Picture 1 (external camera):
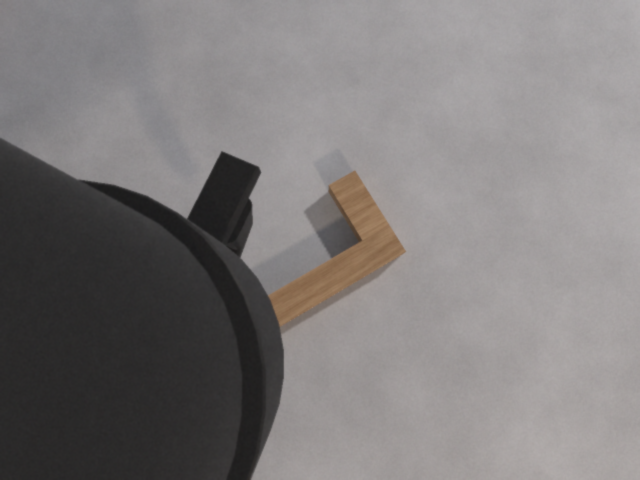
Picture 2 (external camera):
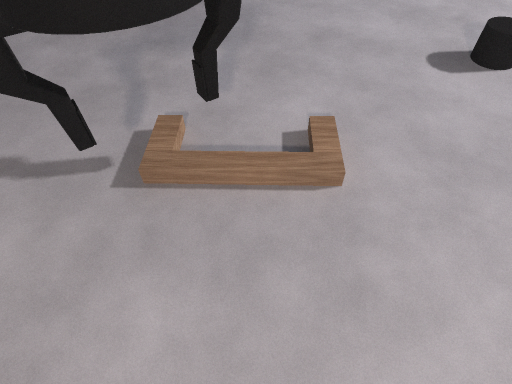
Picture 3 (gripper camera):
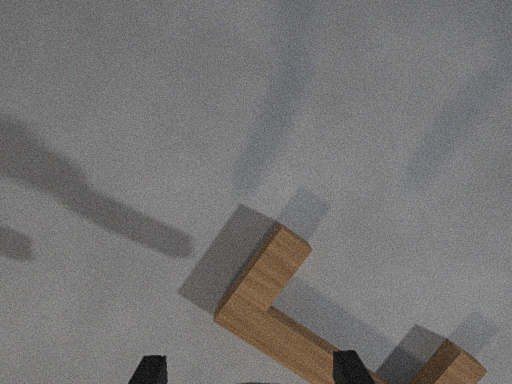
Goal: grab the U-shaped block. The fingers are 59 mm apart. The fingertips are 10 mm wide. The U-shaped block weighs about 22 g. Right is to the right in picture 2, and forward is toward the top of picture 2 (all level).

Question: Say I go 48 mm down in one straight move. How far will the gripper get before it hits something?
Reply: About 43 mm
